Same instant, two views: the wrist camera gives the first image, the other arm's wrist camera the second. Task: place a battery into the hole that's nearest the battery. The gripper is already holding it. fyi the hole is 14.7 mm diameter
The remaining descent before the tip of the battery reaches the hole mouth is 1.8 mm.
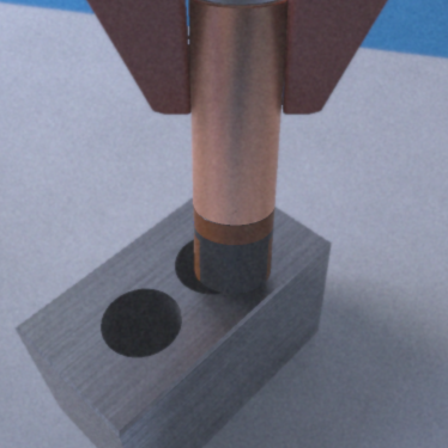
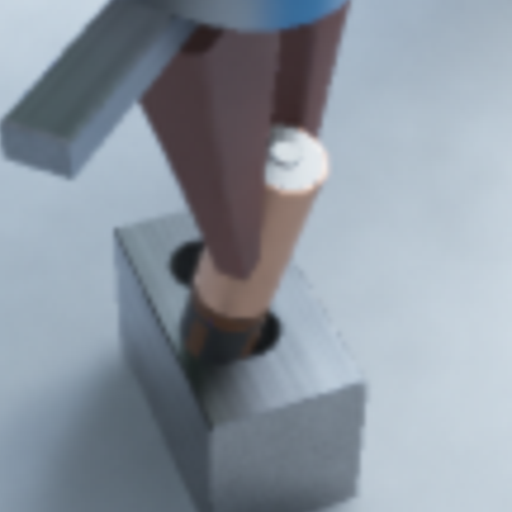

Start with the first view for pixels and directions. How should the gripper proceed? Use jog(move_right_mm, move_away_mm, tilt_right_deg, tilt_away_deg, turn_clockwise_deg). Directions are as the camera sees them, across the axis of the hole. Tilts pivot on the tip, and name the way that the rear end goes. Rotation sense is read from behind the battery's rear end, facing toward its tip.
jog(-3.8, 3.4, -3, -15, 0)
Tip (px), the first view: (232, 270)
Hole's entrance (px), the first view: (212, 263)
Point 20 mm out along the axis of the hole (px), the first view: (206, 191)
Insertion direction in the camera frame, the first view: [0.02, 0.65, 0.76]
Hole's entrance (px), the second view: (242, 329)
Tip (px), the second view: (217, 332)
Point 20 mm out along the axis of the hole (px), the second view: (243, 251)
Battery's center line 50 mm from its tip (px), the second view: (284, 157)
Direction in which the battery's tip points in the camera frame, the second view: [-0.28, 0.62, 0.74]
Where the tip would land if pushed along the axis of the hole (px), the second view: (217, 338)
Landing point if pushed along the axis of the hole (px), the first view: (233, 276)
